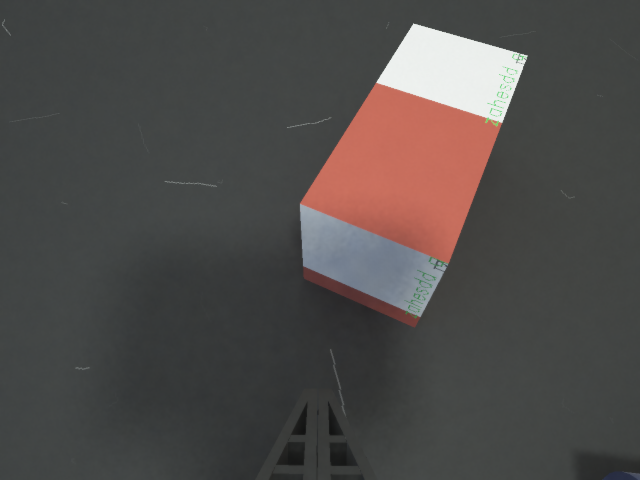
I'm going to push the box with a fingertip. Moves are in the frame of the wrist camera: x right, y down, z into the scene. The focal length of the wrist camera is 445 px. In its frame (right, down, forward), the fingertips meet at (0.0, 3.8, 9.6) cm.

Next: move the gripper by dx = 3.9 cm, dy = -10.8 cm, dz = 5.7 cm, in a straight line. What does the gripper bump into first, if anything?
The box

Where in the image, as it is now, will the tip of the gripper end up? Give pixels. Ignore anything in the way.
(431, 33)

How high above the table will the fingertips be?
1.8 cm

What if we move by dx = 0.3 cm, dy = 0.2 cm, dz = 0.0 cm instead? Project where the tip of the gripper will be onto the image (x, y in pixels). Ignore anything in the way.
(331, 424)

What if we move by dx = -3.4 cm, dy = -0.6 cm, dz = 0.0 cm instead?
(159, 385)
